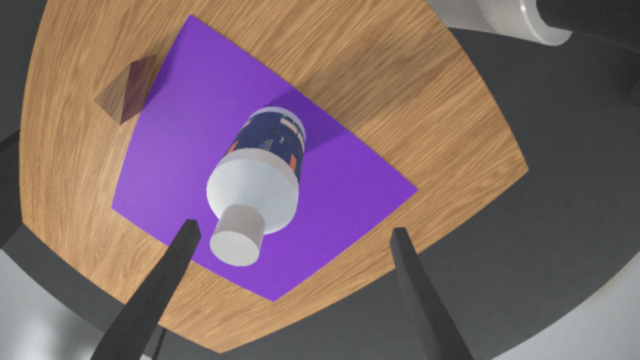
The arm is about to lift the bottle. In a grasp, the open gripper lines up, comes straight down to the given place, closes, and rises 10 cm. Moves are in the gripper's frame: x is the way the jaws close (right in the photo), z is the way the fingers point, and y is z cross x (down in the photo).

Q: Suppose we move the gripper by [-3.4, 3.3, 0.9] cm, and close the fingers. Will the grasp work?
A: No

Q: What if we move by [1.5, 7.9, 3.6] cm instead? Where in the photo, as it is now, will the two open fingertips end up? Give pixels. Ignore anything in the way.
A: [256, 272] and [381, 275]

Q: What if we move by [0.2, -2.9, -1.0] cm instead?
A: [181, 195] and [413, 203]

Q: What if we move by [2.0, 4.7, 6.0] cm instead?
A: [262, 223] and [389, 226]

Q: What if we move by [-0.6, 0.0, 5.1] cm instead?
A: [217, 177] and [366, 181]

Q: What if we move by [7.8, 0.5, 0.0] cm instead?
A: [348, 243] and [506, 237]

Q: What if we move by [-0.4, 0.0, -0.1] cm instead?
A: [193, 229] and [384, 237]

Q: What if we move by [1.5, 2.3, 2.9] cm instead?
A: [244, 227] and [398, 231]
